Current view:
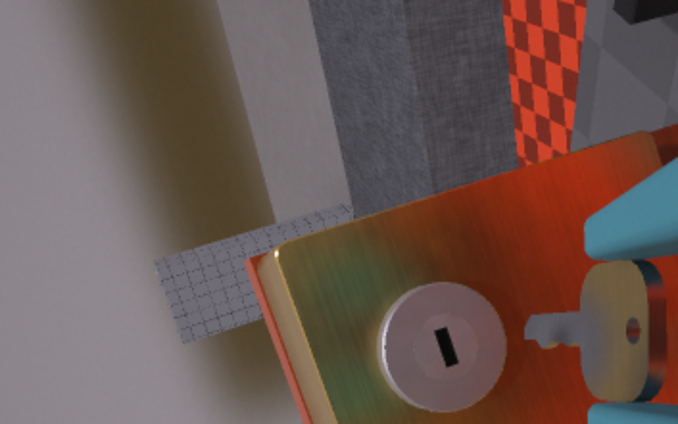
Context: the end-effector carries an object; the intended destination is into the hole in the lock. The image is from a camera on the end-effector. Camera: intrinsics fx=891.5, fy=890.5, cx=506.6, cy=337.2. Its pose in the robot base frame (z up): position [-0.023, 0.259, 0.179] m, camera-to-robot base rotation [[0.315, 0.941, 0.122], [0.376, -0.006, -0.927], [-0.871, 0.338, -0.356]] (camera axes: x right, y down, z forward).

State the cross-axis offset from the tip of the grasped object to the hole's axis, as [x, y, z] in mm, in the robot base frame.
[-1.9, 0.0, 12.8]
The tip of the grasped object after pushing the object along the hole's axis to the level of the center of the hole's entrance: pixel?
[508, 334]
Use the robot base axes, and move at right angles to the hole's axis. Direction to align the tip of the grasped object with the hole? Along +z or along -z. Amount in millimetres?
+z, 12.8 mm
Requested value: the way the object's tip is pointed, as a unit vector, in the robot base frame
[0.00, -1.00, 0.00]
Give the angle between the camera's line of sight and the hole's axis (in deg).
18.2 degrees
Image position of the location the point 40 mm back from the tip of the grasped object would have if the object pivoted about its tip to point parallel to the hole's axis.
[641, 330]
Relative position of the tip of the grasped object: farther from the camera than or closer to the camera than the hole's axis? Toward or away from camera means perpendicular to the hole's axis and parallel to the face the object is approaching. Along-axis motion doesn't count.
Farther
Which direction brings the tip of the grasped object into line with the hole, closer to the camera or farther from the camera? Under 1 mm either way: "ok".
Closer
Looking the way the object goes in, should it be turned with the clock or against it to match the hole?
Against it
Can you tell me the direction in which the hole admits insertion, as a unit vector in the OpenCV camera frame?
[-0.38, 0.01, 0.93]
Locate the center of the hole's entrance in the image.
[446, 347]
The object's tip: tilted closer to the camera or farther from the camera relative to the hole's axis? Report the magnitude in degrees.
0.0 degrees
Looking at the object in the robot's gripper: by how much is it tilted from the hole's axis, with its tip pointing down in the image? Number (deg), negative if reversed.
0.0
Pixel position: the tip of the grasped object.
[529, 333]
